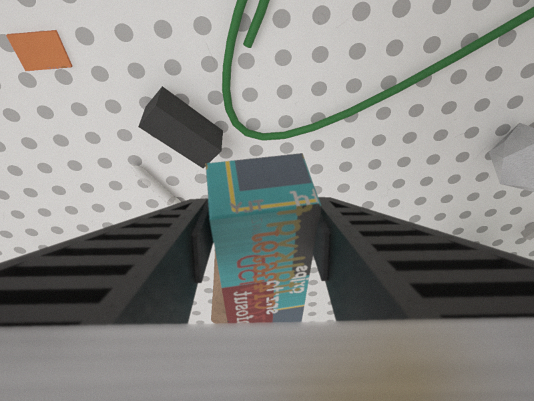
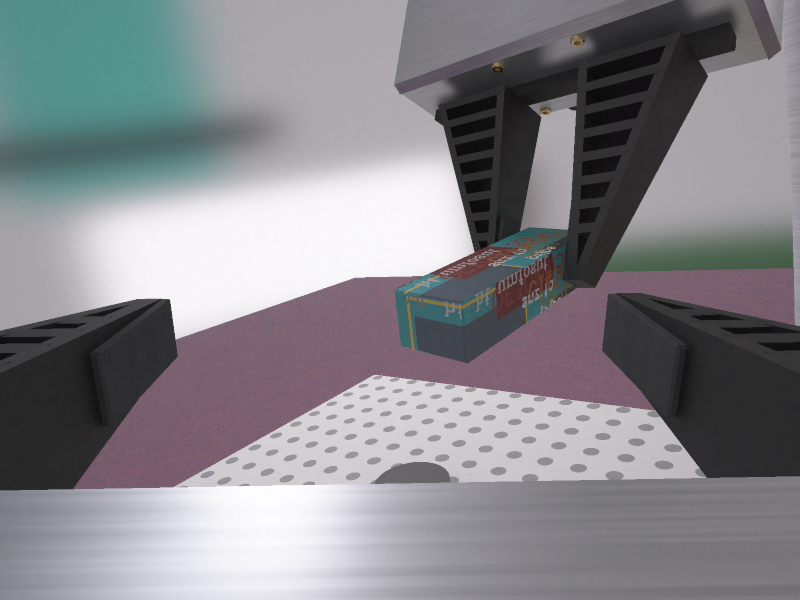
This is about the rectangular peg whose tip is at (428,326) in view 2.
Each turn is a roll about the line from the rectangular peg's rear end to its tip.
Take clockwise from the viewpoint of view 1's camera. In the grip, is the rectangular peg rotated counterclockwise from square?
yes
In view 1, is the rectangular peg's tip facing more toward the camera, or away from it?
away
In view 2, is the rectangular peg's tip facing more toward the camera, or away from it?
toward
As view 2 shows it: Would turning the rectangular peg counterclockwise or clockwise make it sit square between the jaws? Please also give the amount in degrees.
counterclockwise, 8°
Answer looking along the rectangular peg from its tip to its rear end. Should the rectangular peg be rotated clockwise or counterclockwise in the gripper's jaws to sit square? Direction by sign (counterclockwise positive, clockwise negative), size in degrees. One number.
8
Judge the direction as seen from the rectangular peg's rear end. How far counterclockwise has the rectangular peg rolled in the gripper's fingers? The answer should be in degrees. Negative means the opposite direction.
8
